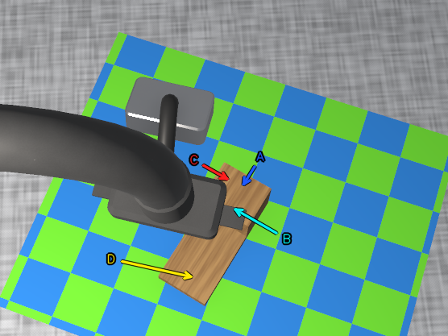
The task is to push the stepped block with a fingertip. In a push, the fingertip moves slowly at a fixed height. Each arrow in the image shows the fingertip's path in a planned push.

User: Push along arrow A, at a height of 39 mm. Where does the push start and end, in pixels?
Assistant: From (254, 166) to (243, 184)

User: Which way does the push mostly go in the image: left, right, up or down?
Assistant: down

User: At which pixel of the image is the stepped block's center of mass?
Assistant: (226, 216)

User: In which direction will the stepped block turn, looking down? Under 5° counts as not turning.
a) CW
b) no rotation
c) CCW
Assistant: b
